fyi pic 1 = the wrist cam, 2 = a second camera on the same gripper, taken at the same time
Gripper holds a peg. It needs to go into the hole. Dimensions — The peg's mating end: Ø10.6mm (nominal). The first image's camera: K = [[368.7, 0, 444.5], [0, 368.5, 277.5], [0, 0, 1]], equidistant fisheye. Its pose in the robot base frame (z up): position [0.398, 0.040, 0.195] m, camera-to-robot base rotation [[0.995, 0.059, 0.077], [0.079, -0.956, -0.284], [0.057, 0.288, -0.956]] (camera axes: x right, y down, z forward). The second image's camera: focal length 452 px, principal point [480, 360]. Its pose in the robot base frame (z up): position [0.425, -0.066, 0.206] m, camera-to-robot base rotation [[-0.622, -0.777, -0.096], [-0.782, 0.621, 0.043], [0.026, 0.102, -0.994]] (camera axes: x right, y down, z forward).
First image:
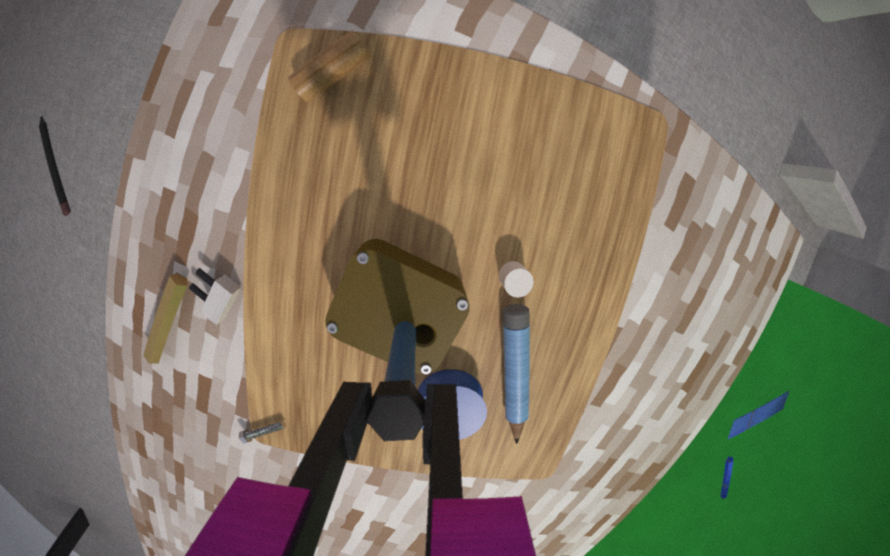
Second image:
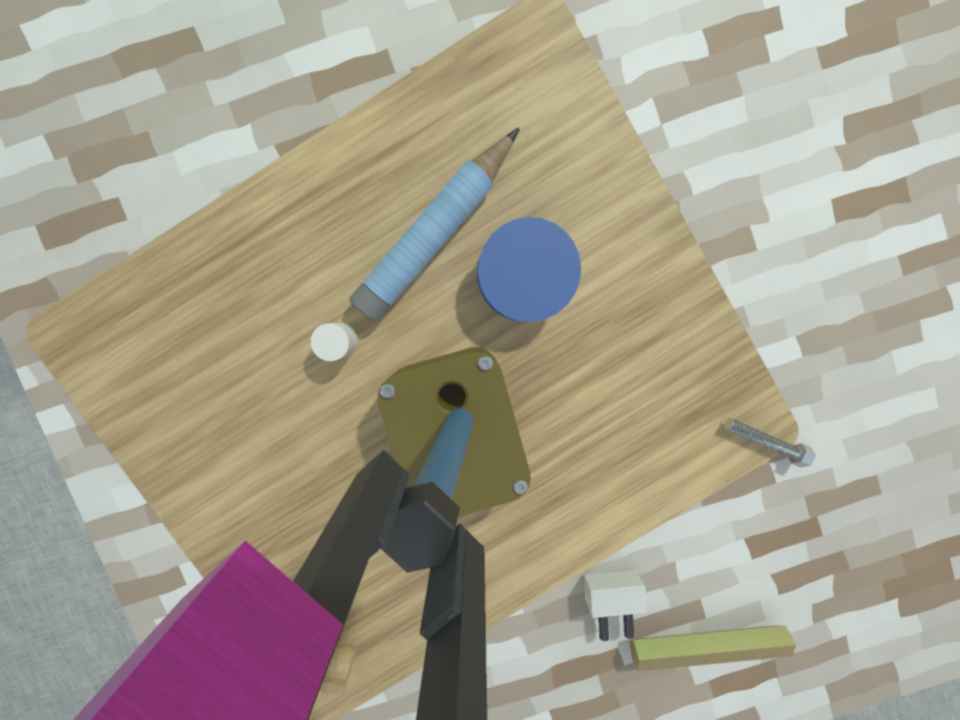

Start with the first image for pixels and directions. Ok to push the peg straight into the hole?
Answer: No. Tilt the peg's rear end 7 deg farther from the camera, pivoting on its tip. Shift the peg 9.1 mm right and 3.0 mm farther from the camera. Then guide it straight in.
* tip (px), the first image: [405, 331]
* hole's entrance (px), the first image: [423, 335]
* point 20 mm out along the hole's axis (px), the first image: [423, 354]
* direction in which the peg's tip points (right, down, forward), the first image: [-0.07, -0.17, 0.98]
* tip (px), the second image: [460, 421]
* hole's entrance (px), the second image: [451, 397]
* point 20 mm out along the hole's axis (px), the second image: [449, 408]
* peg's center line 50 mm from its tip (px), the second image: [439, 475]
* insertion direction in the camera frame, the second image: [-0.03, -0.10, 0.99]
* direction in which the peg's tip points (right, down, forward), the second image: [0.08, -0.18, 0.98]
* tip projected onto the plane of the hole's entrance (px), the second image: [460, 419]
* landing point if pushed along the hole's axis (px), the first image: [405, 329]
